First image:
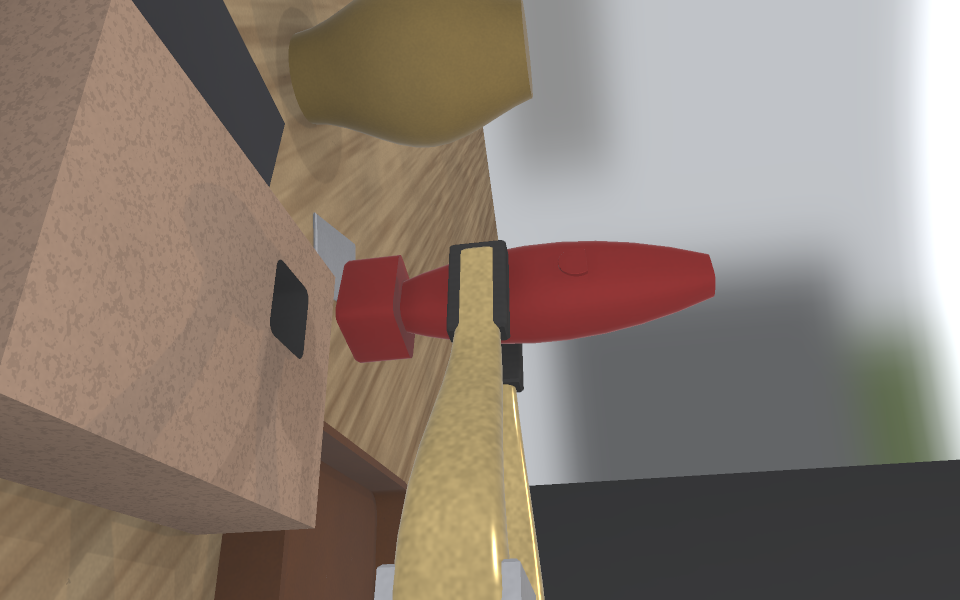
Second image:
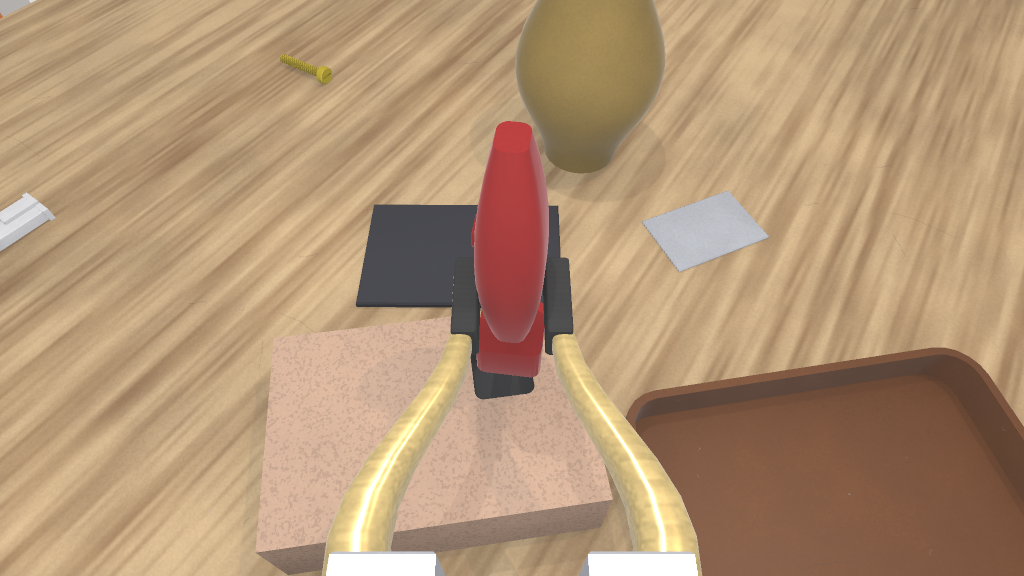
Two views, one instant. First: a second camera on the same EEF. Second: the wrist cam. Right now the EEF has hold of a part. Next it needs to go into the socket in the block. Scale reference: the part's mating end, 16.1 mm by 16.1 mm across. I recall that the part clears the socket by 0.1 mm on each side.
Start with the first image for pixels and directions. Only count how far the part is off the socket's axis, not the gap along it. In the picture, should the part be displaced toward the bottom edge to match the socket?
No
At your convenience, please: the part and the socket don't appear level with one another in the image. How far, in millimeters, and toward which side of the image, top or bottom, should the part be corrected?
Toward the top, 2 mm
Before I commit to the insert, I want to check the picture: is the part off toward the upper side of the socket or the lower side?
It's off toward the lower side in the picture.
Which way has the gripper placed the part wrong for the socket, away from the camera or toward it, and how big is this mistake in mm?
Away from the camera, 2 mm.
